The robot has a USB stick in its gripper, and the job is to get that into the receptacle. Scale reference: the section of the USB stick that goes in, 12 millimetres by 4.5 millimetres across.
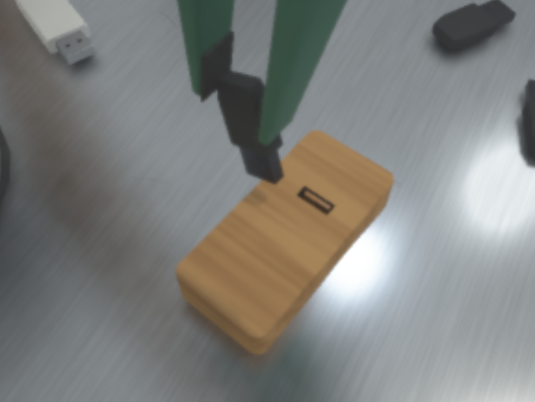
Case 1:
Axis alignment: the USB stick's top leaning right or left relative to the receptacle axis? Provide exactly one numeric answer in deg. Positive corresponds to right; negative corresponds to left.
-13
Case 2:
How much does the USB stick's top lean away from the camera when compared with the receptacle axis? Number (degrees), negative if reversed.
14
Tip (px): (265, 175)
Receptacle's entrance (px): (315, 200)
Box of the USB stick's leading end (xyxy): [246, 165, 284, 185]
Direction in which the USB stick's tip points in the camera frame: [0.22, 0.74, 0.64]
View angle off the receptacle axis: 34 deg
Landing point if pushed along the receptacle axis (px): (265, 192)
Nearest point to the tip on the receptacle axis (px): (317, 183)
